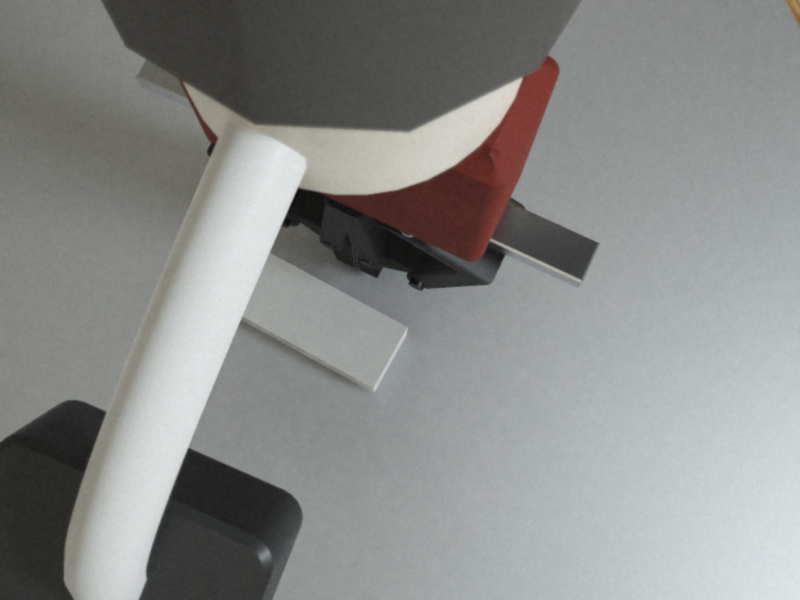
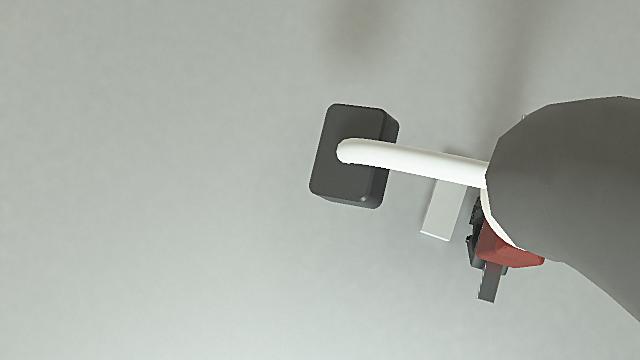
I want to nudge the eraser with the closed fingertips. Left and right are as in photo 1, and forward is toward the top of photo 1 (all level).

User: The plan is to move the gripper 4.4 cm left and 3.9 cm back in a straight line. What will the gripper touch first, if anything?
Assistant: The eraser
